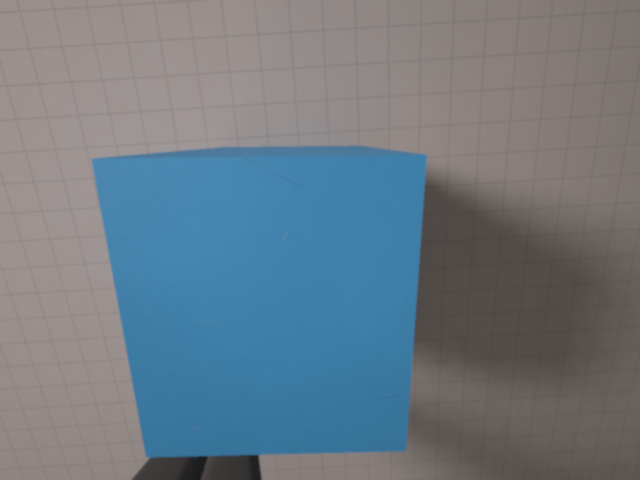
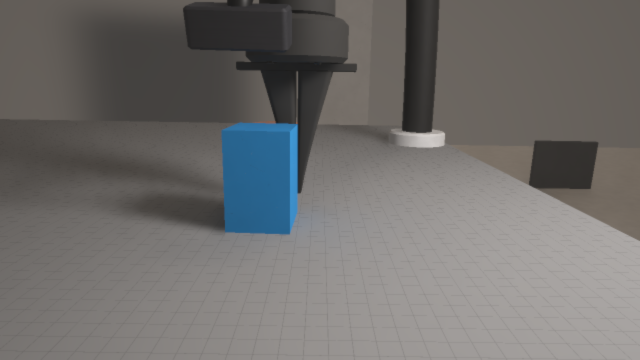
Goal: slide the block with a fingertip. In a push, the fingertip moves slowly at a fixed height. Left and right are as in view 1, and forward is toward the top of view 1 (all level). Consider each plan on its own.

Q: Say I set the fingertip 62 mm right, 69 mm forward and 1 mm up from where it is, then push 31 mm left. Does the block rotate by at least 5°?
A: Yes.

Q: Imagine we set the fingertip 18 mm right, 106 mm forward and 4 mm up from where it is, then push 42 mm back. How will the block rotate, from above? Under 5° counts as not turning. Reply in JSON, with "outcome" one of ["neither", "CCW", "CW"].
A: {"outcome": "neither"}

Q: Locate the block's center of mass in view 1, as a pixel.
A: (286, 253)
